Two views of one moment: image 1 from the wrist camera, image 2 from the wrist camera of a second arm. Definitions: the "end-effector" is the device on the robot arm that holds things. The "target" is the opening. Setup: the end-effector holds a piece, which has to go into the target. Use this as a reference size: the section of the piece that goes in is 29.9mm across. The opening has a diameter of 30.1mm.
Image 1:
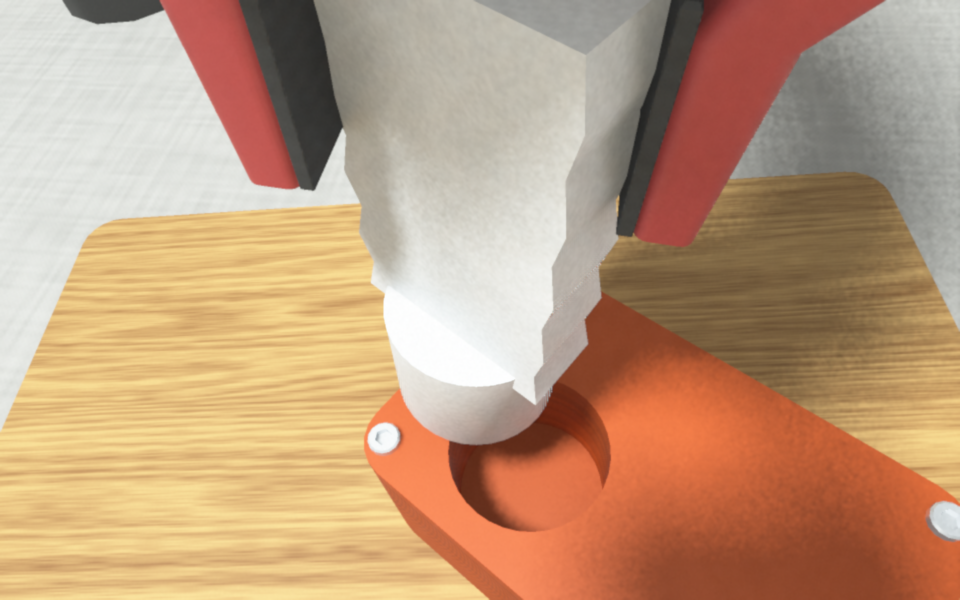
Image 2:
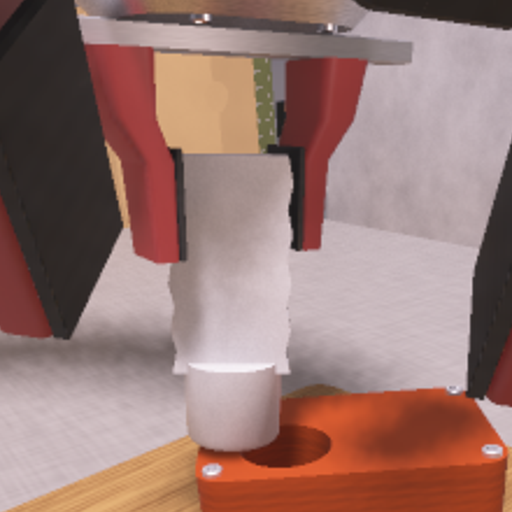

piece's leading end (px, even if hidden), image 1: (476, 374)
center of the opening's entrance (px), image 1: (528, 448)
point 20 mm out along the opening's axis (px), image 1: (525, 402)
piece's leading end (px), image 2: (233, 432)
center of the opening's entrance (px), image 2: (285, 445)
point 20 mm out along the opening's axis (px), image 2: (281, 387)
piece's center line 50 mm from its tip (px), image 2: (230, 276)
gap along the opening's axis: 3.4 mm
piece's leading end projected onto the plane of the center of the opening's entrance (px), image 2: (234, 442)
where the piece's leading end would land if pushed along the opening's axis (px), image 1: (477, 382)
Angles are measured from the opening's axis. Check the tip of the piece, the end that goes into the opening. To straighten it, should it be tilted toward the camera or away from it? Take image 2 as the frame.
Away from it
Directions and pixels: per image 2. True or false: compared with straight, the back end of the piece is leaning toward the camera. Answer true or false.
false
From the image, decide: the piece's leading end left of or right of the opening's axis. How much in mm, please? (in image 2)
left, 16.2 mm
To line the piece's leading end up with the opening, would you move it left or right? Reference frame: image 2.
right
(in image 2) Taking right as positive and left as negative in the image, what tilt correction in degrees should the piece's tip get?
4.6°
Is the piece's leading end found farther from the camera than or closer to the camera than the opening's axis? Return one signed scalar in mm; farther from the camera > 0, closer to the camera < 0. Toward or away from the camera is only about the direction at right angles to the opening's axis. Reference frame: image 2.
5.5
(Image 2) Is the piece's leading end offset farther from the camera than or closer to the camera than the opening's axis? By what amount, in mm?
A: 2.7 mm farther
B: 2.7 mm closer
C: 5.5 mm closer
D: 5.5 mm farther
D
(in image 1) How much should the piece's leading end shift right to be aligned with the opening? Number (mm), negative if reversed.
8.0
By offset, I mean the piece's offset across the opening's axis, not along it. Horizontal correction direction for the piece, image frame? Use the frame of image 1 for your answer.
right
